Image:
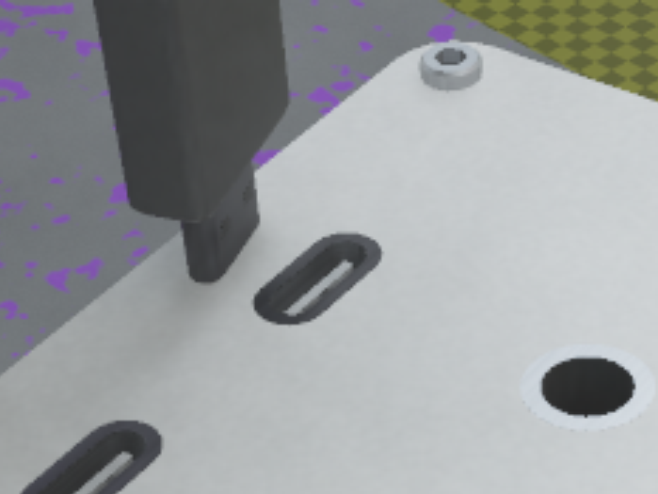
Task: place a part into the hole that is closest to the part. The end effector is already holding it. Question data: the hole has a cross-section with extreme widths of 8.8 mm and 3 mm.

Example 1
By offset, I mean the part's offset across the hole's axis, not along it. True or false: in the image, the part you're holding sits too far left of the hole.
True
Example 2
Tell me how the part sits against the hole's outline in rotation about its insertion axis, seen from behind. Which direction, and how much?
Counterclockwise, 15.1 degrees
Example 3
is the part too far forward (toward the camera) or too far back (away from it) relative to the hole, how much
too far back, 4.0 mm
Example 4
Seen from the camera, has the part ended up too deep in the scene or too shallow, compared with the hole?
Too deep
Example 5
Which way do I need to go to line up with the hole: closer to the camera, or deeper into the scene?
Closer to the camera.
